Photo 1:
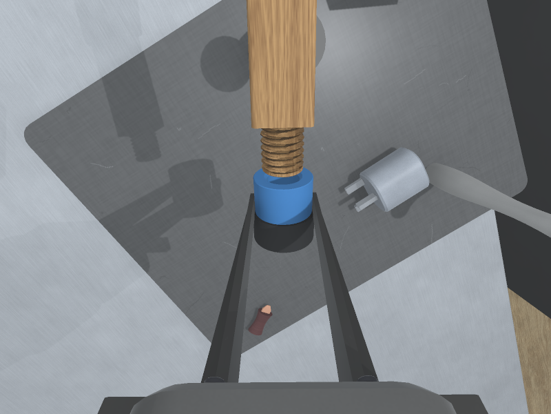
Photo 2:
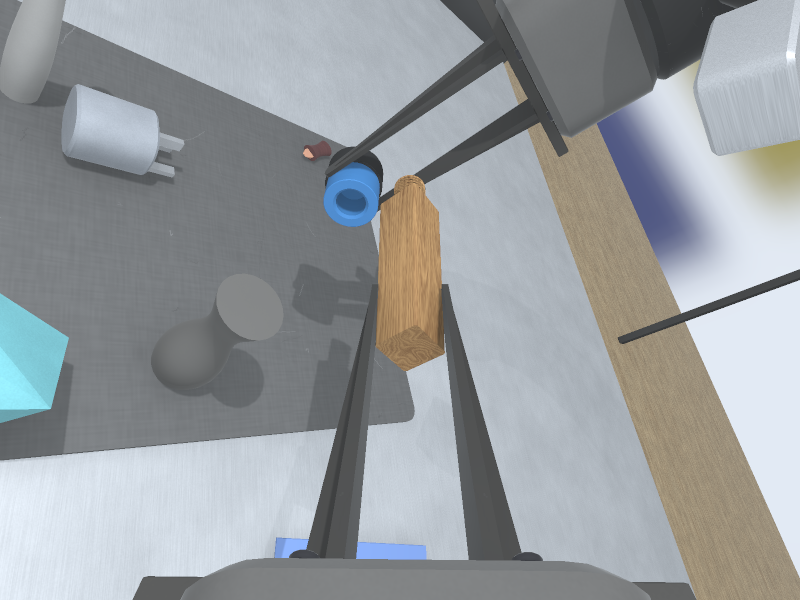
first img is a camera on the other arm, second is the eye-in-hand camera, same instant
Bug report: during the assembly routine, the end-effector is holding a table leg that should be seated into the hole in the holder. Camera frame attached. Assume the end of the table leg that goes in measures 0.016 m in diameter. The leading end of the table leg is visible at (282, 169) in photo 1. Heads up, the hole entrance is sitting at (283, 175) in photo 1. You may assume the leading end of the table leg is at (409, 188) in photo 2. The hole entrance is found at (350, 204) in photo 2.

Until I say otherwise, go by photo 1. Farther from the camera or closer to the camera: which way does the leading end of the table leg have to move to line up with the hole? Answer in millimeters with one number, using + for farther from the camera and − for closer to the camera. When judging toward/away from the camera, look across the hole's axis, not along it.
40.1
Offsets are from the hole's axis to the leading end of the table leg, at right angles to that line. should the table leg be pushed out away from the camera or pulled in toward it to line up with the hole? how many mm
pushed out away from the camera, 40.1 mm
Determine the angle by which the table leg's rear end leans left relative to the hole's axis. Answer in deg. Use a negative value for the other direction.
0
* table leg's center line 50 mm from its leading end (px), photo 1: (280, 16)
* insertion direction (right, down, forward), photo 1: [0.02, 0.86, 0.51]
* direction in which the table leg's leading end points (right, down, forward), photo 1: [0.02, 0.86, 0.51]
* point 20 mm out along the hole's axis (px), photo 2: (347, 224)
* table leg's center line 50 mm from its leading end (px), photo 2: (409, 249)
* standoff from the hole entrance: 22.1 mm
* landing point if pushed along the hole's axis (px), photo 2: (409, 167)
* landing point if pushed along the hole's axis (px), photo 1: (283, 218)
